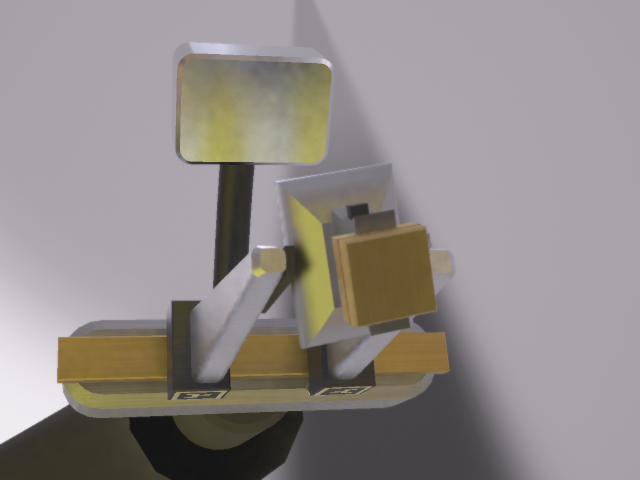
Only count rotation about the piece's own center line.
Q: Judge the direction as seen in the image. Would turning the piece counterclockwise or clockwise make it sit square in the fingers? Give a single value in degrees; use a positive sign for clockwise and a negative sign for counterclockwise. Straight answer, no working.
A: 11

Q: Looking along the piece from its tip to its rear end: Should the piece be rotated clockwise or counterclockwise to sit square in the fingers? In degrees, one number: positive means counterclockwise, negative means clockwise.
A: -11

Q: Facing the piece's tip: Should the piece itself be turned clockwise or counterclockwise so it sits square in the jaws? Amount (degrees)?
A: 11° clockwise
